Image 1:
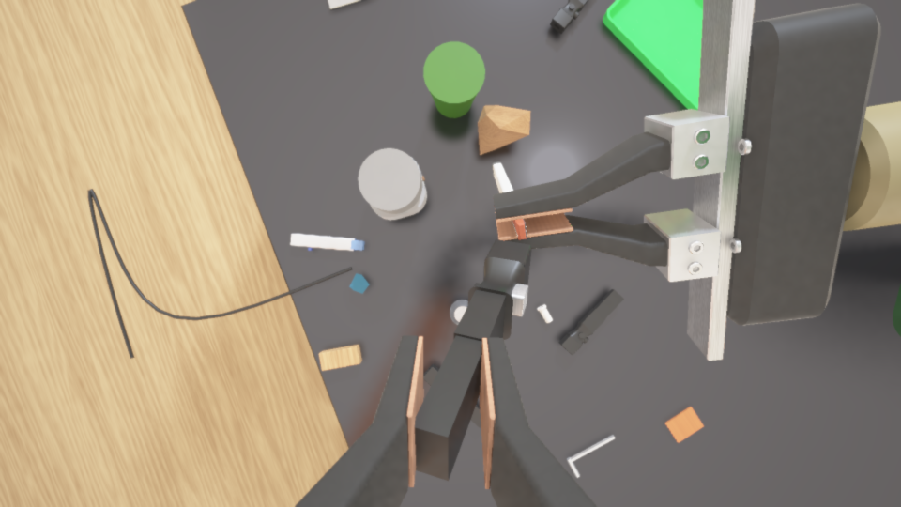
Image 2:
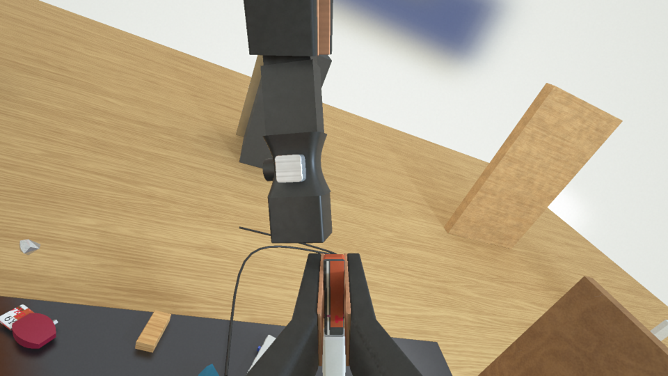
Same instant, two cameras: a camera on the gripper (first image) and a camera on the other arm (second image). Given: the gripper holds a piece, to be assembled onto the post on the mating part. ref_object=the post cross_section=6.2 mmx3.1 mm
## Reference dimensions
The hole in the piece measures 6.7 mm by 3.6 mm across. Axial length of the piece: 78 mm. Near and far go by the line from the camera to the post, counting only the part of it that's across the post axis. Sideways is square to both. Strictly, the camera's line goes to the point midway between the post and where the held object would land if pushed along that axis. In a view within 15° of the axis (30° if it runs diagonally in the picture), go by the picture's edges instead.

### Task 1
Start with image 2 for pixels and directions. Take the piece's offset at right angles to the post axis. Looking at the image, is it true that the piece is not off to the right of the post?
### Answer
Yes
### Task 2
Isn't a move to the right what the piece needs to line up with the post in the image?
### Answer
Yes
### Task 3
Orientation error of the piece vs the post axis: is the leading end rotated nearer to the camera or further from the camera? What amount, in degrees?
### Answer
Nearer, 19°
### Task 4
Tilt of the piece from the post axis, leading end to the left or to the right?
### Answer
Right
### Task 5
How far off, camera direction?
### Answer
5.5 mm too far from the camera.
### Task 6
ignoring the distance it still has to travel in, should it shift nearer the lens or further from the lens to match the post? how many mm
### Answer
nearer the lens, 5.5 mm
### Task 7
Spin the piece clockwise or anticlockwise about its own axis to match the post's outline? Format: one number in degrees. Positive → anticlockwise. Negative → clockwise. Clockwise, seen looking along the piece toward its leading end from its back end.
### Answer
+11
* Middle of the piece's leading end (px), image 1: [511, 261]
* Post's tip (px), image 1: [522, 231]
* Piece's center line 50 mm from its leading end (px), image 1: [470, 359]
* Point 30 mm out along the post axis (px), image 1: [536, 269]
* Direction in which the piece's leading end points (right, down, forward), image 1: [0.32, -0.48, 0.82]
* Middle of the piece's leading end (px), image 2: [303, 237]
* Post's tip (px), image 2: [334, 255]
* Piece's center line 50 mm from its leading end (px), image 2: [291, 67]
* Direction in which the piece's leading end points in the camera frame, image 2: [0.06, 0.99, 0.08]
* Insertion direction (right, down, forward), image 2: [0.00, 0.91, 0.41]
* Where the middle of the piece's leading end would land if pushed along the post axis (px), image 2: [303, 246]
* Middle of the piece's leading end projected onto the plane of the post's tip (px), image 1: [510, 258]
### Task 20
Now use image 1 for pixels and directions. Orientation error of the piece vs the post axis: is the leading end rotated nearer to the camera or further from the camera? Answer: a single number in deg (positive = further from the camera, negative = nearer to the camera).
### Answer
0
